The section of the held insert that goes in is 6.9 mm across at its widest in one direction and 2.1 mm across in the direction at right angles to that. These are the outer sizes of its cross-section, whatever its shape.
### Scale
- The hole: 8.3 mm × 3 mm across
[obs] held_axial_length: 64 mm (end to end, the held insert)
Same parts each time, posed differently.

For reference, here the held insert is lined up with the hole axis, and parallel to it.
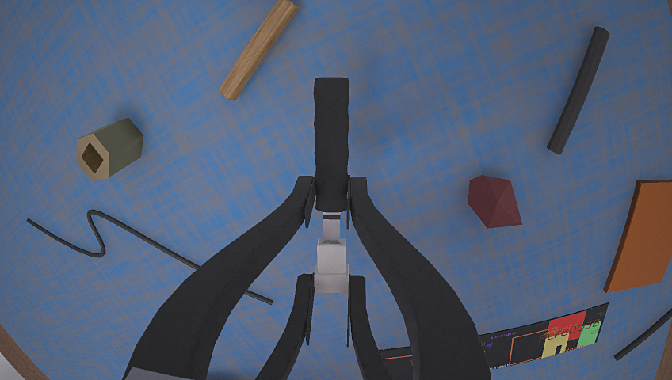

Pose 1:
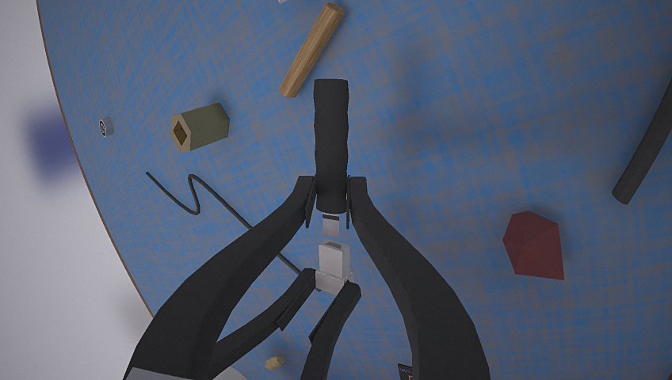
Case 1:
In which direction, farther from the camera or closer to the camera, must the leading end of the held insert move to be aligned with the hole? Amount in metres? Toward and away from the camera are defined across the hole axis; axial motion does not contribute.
Farther, 0.0015 m
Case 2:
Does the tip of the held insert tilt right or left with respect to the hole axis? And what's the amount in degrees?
Left, 0.5 degrees
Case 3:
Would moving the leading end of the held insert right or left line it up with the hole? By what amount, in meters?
Right, 0.0010 m
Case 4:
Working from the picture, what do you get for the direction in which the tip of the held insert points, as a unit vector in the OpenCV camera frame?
[0.00, 0.89, 0.45]
